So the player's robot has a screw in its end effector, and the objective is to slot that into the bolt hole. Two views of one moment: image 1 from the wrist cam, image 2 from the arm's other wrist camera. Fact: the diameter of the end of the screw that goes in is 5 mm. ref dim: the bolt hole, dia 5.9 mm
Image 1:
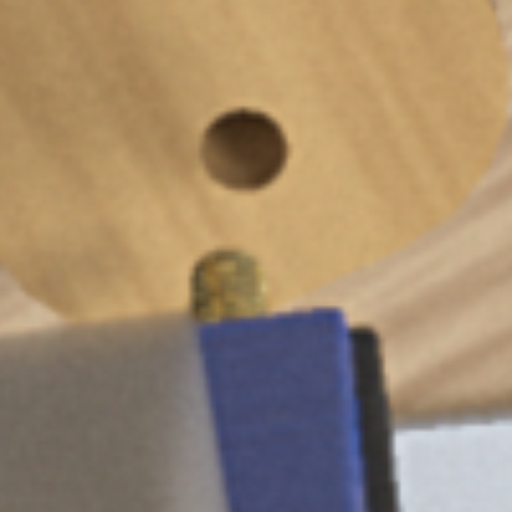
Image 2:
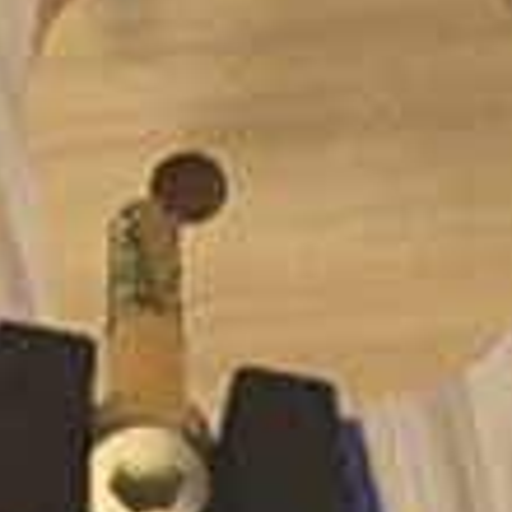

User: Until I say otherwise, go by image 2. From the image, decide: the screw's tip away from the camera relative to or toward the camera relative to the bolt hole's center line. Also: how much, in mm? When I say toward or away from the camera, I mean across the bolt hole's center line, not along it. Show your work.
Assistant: Image 2: tip at [144, 230], bolt hole at [188, 188]
Image 1: tip at [228, 282], bolt hole at [244, 150]
Let g be the gap along the axis, d the offset away from image 2's camera, and s the offset to the right in image 2
s ≈ -3.2 mm
In image 2 it looks 2.7 mm out along the axis: 0.36 g + 0.93 d + 0.02 s = 2.7
In image 1 it looks 8.2 mm out along the axis: 0.34 g - 0.36 d - 0.87 s = 8.2
Solving: g = 13.5 mm, d = -2.3 mm
=> Toward, 2.3 mm
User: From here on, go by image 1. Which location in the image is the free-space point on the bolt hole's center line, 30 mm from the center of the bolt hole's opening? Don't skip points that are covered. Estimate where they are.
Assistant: [242, 331]
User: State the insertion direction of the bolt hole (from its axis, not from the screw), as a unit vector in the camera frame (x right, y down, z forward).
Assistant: [0.00, -0.39, 0.92]
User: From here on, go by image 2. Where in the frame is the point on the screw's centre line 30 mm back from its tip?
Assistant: [145, 423]
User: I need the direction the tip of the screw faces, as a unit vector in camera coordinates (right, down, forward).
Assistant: [0.00, -0.39, 0.92]
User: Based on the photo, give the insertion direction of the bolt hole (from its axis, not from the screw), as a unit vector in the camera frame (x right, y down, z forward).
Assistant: [0.00, -0.39, 0.92]
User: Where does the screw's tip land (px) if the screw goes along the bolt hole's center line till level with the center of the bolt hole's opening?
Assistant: [144, 160]
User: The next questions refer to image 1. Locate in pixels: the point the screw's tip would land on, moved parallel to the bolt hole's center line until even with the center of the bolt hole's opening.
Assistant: [230, 204]
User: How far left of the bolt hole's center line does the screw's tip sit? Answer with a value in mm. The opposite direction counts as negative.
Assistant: 0.9
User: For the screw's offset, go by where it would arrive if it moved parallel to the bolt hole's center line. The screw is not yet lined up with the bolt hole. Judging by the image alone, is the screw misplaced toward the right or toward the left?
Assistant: Toward the left
